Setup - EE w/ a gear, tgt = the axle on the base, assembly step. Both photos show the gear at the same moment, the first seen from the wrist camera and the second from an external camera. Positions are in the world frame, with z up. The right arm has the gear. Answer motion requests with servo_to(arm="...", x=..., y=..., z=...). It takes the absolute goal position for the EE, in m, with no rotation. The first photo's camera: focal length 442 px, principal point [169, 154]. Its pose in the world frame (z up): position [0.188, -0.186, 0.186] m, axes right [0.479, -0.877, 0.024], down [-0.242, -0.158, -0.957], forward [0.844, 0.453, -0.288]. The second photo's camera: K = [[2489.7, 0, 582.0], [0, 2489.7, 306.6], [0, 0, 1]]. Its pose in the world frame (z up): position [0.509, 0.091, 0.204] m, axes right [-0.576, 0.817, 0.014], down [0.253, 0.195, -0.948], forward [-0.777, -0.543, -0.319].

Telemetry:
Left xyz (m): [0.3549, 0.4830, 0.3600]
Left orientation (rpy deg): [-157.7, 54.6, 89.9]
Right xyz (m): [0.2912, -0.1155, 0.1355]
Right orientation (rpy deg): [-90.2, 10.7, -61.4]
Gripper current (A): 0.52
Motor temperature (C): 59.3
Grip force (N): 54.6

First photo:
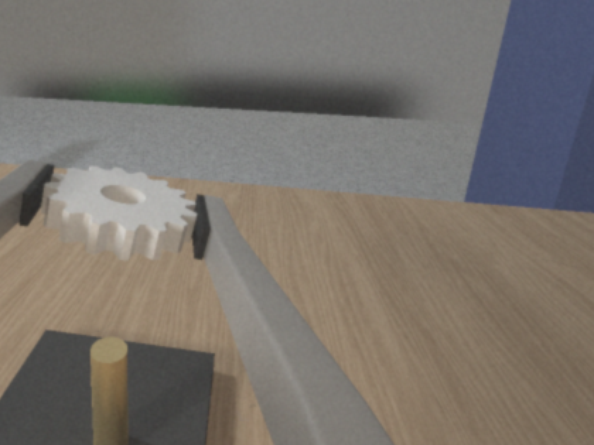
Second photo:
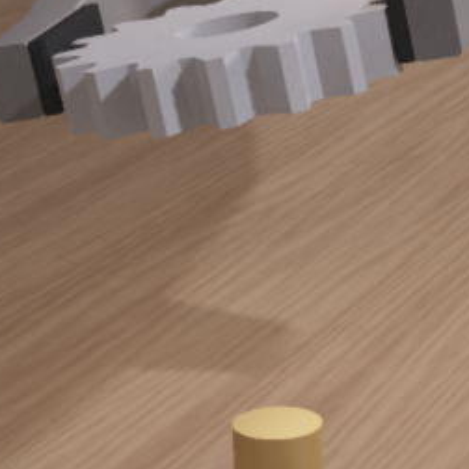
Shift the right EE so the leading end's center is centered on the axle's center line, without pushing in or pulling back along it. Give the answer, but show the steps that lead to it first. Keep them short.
Now at [0.2912, -0.1155, 0.1355]
Move by [-0.0025, 0.0023, 0.0000]
x: 0.2912 - 0.0025 = 0.2887
y: -0.1155 + 0.0023 = -0.1132
z: 0.1355 + 0.0000 = 0.1355
So: servo_to(arm="right", x=0.2887, y=-0.1132, z=0.1355)
